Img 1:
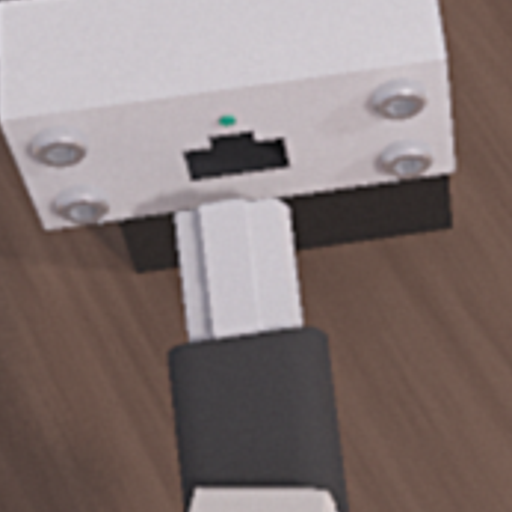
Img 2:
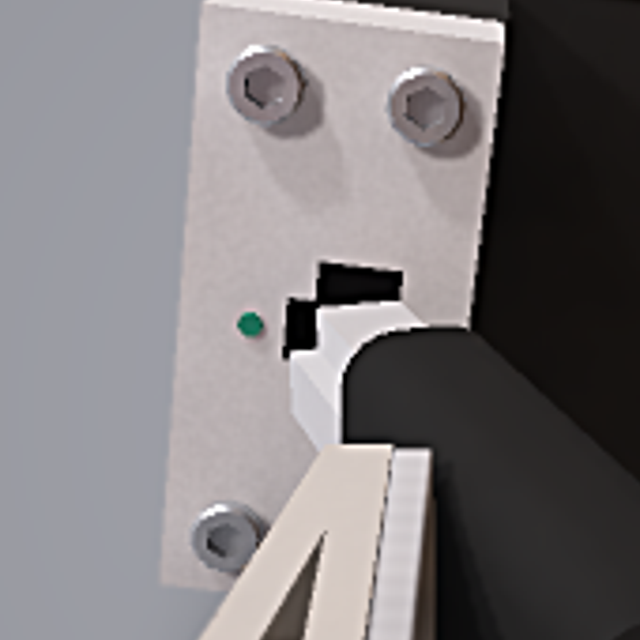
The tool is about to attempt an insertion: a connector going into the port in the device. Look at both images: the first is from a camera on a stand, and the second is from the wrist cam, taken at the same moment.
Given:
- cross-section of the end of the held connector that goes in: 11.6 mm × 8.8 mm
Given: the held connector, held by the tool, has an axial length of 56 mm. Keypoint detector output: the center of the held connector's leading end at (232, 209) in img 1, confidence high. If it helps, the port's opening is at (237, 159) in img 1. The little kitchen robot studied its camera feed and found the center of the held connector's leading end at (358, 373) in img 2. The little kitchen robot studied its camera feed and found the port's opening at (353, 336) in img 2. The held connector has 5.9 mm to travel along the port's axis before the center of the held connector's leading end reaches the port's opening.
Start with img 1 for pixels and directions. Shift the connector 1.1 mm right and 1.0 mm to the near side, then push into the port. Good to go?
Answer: No. Swing the connector's back end 20° to the near side, pivoting on its tip. Twist it 7° clockwise, as seen from its back end. Then make that move, and push it straight in.
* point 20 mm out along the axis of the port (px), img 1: (252, 312)
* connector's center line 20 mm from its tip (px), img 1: (252, 383)
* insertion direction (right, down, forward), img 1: [-0.15, -0.84, 0.52]
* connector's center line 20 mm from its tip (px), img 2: (440, 470)
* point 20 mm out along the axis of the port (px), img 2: (332, 415)
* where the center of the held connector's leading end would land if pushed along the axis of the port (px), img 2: (363, 351)
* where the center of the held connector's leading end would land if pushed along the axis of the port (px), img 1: (228, 165)

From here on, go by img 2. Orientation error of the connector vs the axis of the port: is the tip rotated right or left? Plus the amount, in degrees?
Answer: 20° left

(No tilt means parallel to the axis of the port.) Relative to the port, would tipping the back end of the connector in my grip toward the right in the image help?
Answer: No
